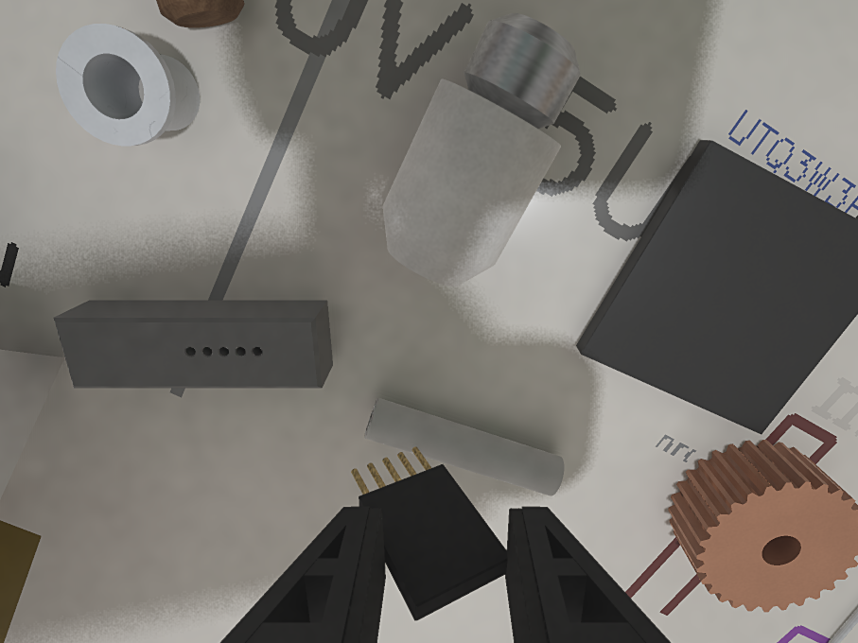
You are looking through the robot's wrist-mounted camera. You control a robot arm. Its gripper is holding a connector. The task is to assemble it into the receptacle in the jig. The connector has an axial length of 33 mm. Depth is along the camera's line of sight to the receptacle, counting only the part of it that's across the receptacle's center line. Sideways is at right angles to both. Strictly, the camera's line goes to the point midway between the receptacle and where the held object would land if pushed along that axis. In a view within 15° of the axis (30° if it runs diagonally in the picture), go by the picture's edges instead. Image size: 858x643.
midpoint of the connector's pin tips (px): (385, 459)
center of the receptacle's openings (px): (223, 351)
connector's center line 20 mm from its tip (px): (429, 530)
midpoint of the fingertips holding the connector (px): (445, 542)
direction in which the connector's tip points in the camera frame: [-0.49, -0.48, 0.73]
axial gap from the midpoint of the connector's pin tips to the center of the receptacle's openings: 6.6 mm
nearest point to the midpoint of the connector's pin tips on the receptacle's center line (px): (210, 365)
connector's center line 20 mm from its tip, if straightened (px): (373, 527)
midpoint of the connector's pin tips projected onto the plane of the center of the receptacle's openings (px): (388, 442)
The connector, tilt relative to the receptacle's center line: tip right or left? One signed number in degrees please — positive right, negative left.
-31.1
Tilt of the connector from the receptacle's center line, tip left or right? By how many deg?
left, 31.1°
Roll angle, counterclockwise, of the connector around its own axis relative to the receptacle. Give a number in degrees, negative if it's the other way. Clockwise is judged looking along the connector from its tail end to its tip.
0.0
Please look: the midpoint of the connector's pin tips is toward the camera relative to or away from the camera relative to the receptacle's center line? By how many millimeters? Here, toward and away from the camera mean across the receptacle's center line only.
away, 3.5 mm
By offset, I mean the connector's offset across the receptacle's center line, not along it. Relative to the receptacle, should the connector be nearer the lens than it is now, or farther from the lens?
Nearer
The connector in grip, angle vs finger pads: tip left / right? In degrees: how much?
left, 29.5°
